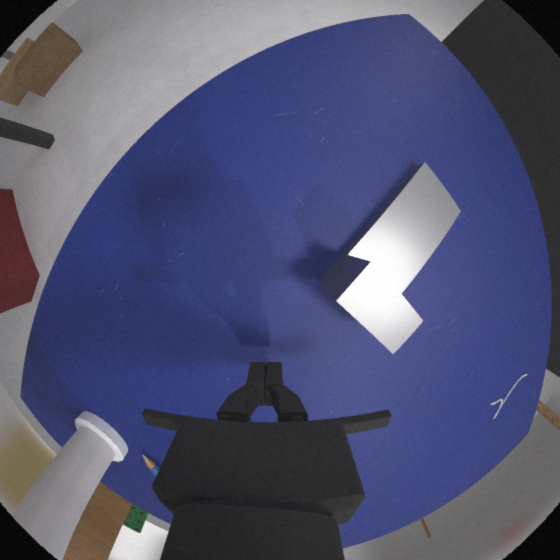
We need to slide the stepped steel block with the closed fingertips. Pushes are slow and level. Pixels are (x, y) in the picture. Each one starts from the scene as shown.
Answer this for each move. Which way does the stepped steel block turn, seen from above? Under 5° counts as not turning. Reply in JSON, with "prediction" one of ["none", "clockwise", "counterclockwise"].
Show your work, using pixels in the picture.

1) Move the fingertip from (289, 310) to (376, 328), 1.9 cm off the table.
Center of mass: (390, 264)
Looking along the push, its line passes 4.5 cm right of the center of mass.
Pushing on the right turns it counterclockwise.
Answer: {"prediction": "counterclockwise"}

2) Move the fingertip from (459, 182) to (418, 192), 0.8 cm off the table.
Center of mass: (390, 264)
Looking along the push, its line passes 4.0 cm right of the center of mass.
Pushing on the right turns it counterclockwise.
Answer: {"prediction": "counterclockwise"}

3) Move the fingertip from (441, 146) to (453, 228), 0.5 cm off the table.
Center of mass: (390, 264)
Looking along the push, its line passes 7.4 cm left of the center of mass.
Pushing on the left turns it clockwise.
Answer: {"prediction": "clockwise"}

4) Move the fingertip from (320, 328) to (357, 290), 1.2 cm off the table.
Center of mass: (390, 264)
Looking along the push, its line passes 0.4 cm left of the center of mass.
That leaves almost no lever to turn it.
Answer: {"prediction": "none"}

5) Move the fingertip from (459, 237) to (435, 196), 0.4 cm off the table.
Center of mass: (390, 264)
Looking along the push, its line passes 7.4 cm right of the center of mass.
Pushing on the right turns it counterclockwise.
Answer: {"prediction": "counterclockwise"}

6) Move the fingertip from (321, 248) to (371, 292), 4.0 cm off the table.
Center of mass: (390, 264)
Looking along the push, its line passes 2.5 cm right of the center of mass.
Pushing on the right turns it counterclockwise.
Answer: {"prediction": "counterclockwise"}
